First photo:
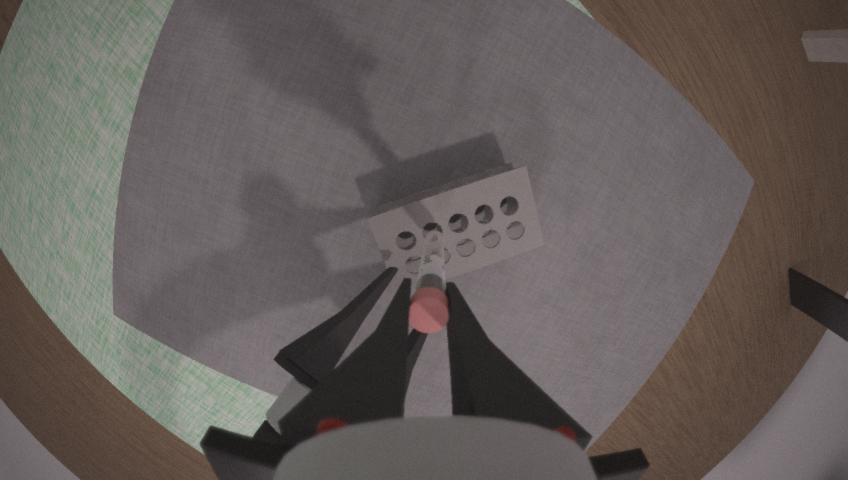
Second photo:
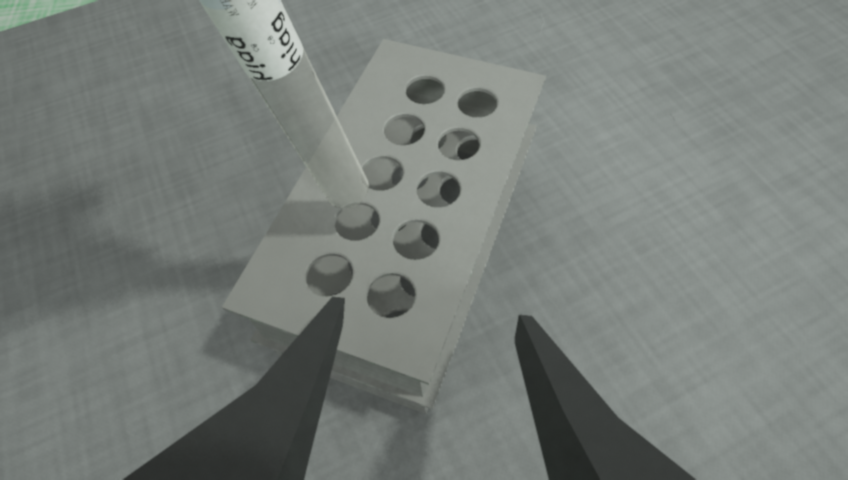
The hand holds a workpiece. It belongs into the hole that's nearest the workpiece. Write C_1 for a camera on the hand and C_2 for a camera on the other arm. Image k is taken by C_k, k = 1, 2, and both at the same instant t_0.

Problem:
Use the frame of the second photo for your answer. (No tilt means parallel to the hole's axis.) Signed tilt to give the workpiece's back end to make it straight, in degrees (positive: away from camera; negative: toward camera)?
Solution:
+2°

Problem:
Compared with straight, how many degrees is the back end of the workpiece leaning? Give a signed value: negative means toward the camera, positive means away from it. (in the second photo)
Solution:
-2°

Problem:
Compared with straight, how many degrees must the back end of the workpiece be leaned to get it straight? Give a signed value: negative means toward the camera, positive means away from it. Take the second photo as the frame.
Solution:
+2°

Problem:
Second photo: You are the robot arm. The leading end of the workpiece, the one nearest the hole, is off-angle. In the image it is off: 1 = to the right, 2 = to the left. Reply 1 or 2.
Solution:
1

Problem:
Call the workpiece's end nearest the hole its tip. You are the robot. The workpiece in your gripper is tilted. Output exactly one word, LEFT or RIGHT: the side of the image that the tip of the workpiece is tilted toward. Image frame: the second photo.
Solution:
RIGHT
